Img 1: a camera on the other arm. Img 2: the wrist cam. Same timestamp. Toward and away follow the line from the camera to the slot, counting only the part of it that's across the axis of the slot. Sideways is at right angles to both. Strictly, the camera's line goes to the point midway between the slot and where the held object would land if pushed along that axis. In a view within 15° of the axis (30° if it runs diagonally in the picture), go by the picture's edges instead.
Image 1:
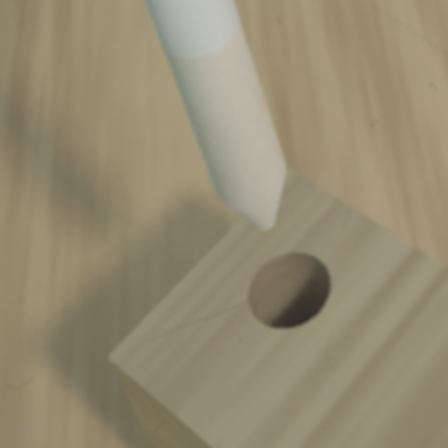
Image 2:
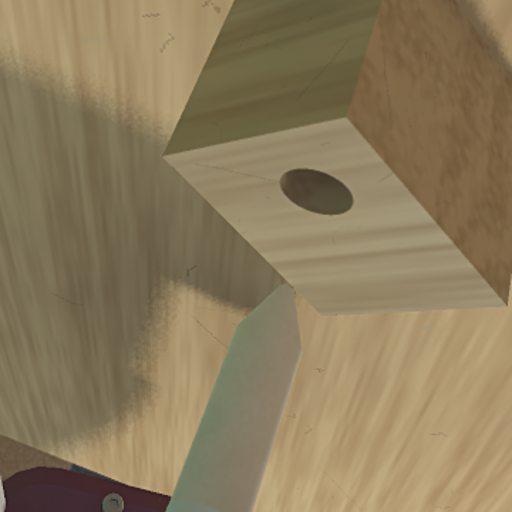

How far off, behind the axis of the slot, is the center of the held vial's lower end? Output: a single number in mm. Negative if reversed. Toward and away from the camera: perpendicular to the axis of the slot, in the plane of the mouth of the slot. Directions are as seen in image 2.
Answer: 1
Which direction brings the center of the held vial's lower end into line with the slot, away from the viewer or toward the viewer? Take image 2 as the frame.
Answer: toward
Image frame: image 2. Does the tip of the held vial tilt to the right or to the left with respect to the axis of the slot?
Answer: right
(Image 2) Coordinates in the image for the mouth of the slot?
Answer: (316, 192)
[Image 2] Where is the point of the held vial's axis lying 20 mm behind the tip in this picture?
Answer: (240, 422)
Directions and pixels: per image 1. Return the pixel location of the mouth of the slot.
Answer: (289, 289)
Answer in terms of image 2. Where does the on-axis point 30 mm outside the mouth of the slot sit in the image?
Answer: (257, 382)
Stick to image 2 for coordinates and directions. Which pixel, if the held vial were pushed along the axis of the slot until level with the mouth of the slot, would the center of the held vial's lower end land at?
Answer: (315, 195)
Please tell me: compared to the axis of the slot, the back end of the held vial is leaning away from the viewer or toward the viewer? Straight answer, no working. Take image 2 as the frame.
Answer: toward
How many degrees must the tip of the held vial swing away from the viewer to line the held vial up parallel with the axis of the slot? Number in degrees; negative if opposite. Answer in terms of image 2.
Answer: -7
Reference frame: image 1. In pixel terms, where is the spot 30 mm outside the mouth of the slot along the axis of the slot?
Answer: (241, 149)
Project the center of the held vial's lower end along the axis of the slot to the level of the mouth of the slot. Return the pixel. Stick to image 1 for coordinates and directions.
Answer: (290, 295)
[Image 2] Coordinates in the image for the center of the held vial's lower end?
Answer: (286, 290)
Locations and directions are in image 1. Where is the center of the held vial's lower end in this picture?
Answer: (266, 223)
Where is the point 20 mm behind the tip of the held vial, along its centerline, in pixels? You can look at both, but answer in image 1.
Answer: (227, 108)
